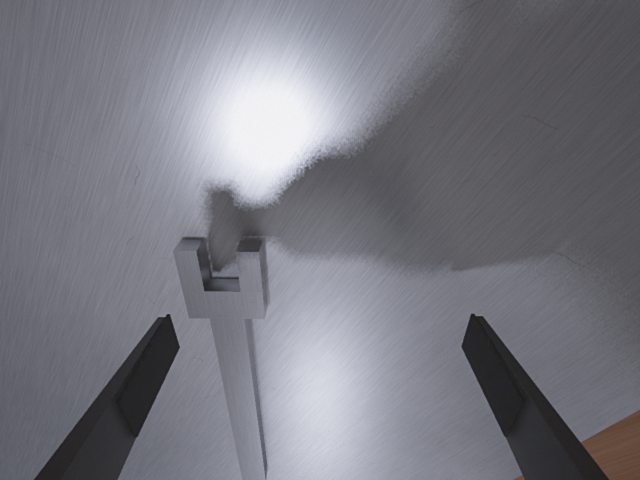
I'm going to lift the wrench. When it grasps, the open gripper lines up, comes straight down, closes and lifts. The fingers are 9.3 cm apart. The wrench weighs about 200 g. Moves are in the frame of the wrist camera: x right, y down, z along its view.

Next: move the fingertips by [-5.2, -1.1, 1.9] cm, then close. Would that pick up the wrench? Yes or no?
No

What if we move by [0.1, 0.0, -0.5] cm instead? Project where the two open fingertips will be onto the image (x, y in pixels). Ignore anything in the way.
[172, 335] and [477, 334]
